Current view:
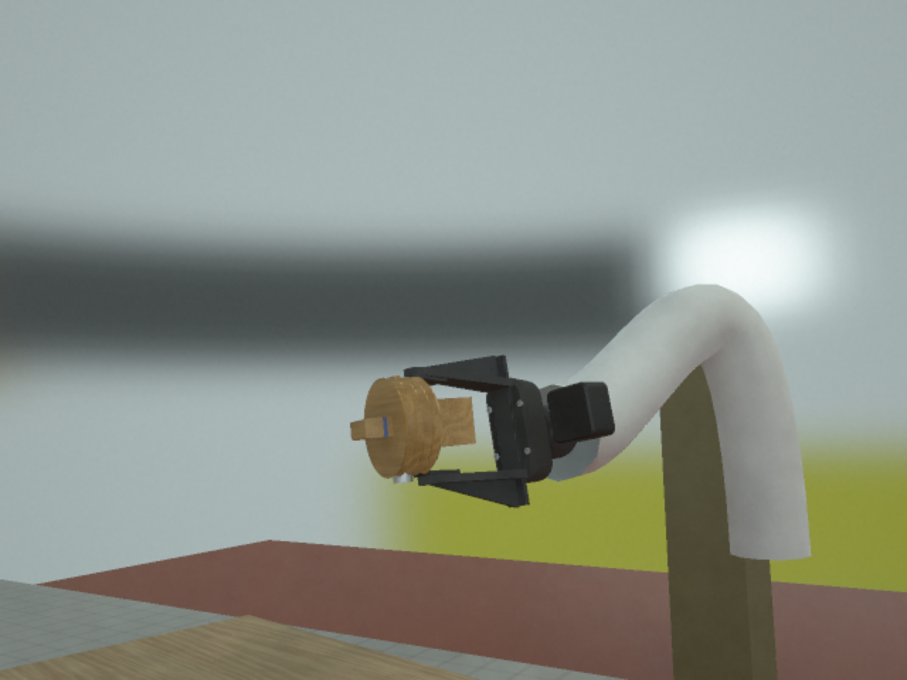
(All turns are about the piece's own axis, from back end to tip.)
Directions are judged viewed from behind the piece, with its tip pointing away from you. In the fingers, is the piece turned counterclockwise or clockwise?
counterclockwise
